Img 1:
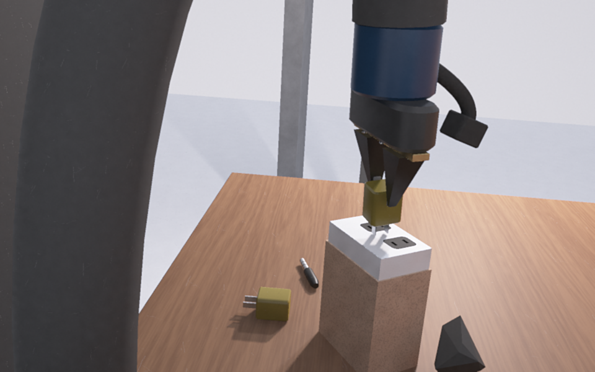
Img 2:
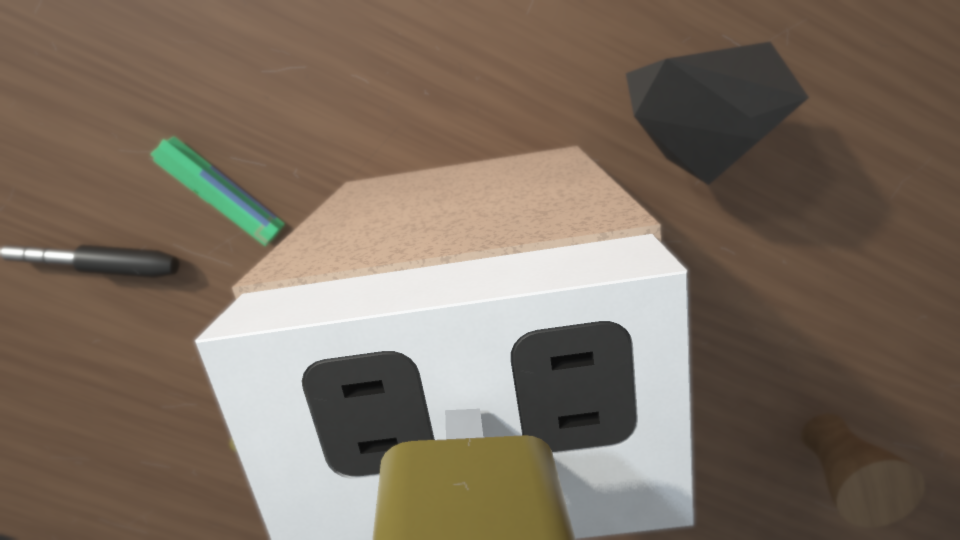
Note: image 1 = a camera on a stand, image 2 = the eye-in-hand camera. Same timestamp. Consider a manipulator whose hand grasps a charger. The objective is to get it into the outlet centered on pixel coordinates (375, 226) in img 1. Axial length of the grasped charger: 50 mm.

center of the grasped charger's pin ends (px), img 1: [380, 233]
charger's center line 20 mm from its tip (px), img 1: [381, 214]
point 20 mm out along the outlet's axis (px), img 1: [377, 207]
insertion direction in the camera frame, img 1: [-0.06, 0.94, 0.34]
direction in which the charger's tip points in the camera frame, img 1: [-0.01, 0.90, 0.44]
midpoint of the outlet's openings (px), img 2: [370, 418]
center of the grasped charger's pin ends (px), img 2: [462, 438]
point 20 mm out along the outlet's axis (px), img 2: [346, 498]
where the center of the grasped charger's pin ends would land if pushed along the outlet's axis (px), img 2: [463, 435]
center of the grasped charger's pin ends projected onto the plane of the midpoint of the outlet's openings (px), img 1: [379, 234]
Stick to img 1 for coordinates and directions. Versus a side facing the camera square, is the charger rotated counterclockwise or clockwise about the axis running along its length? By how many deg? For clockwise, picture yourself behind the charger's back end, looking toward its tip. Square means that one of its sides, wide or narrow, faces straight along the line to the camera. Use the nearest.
Can't tell exactly from this view: probably between 1° counterclockwise and 32° counterclockwise. A closer look or another angle would help.
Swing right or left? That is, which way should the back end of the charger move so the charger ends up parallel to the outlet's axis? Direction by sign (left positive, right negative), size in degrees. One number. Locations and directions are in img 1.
-2
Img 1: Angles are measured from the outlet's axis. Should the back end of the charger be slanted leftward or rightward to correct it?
It should be slanted rightward.
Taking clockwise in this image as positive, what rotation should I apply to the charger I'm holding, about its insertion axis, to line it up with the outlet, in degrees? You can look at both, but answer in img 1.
-9°
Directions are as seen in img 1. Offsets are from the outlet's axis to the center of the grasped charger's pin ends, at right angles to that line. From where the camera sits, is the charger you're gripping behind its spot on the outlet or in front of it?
In front
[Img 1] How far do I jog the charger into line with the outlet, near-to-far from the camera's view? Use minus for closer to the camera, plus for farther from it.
+16.8 mm
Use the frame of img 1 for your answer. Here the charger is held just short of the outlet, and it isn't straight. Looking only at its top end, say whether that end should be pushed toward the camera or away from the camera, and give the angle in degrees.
Away from the camera, 6°
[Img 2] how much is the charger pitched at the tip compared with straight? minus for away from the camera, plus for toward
+4°
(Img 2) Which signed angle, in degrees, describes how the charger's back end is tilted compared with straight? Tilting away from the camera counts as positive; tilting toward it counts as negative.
+4°
